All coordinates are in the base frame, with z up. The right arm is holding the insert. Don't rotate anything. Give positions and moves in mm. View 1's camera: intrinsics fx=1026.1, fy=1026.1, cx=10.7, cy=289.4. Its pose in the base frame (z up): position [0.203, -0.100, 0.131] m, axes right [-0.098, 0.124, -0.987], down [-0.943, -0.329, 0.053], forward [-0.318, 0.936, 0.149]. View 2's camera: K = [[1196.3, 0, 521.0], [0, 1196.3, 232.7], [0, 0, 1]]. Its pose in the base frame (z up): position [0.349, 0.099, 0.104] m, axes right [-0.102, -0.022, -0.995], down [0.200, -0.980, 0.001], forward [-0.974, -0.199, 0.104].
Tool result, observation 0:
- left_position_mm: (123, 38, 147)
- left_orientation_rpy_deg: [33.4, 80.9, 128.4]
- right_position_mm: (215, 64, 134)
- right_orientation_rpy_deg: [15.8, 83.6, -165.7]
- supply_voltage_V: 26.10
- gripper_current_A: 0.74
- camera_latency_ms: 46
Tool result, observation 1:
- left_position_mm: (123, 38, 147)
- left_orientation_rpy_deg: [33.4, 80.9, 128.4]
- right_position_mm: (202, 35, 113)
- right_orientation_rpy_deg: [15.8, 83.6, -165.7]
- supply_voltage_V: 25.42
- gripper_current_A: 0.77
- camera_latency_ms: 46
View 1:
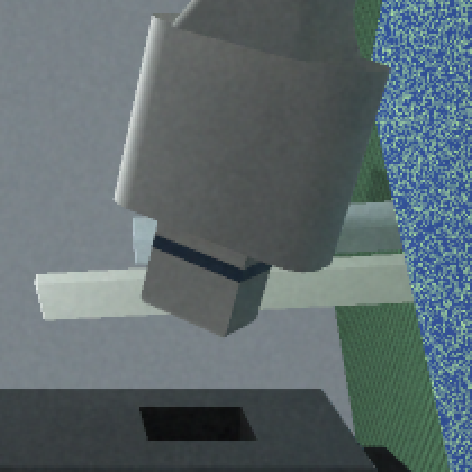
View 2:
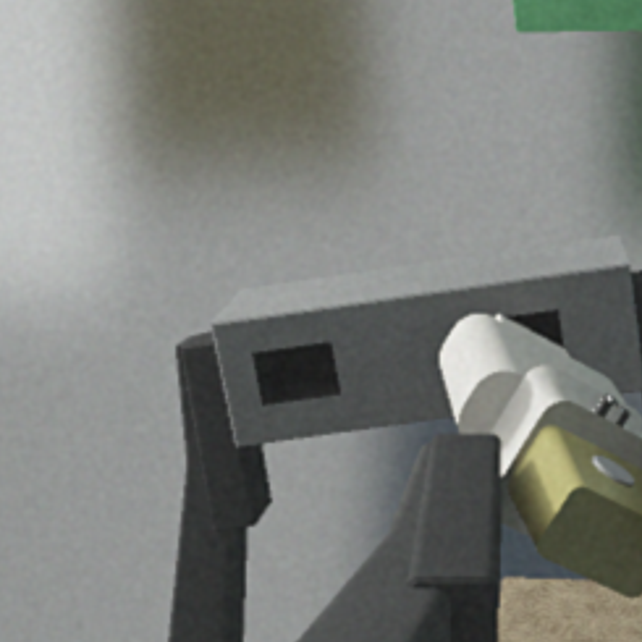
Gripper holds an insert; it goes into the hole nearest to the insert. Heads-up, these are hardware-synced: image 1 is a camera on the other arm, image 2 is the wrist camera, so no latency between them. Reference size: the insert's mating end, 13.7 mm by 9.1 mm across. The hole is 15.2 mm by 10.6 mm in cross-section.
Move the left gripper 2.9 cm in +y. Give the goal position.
(123, 67, 147)
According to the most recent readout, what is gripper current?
0.77 A
